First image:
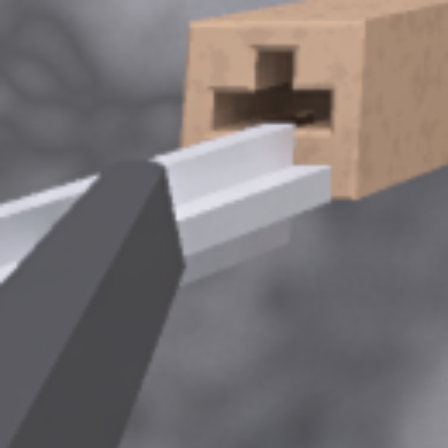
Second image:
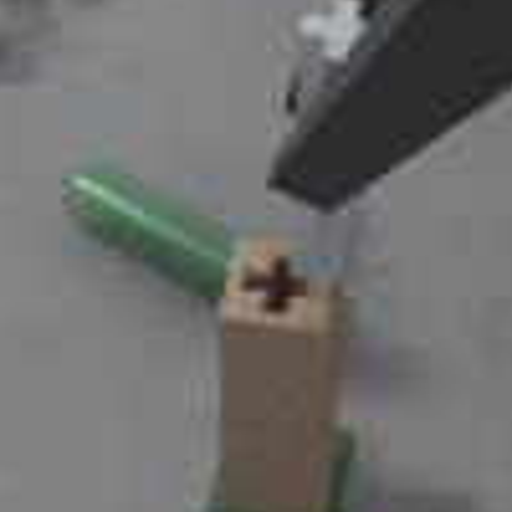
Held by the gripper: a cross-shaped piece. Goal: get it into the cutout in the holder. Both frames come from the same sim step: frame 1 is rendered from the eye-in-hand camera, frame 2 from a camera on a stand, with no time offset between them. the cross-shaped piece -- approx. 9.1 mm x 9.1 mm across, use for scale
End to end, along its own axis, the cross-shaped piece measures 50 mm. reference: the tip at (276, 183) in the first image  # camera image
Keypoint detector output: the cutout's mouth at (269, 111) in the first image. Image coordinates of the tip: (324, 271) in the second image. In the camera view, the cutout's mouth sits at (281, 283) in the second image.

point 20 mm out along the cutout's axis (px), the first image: (147, 144)
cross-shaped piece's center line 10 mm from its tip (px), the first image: (203, 209)
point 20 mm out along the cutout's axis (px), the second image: (281, 180)
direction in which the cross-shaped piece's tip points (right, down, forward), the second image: [0.10, 0.56, 0.82]
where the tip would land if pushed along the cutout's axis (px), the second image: (324, 279)
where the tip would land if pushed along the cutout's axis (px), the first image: (285, 180)
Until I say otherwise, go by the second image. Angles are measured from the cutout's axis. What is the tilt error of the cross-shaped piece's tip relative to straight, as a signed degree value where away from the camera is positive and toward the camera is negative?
+6.7°
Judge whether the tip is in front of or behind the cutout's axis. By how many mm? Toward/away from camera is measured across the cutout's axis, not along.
1 mm behind
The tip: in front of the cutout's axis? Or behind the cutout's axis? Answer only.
behind
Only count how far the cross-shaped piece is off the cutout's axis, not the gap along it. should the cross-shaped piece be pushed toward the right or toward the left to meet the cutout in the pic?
toward the left
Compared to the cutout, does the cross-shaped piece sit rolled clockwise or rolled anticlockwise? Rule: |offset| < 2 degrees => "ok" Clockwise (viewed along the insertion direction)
ok
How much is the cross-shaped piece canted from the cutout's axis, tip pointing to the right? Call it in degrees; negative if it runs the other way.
-1.5
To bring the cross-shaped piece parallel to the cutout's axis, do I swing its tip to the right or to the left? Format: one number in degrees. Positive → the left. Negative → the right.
-1.5
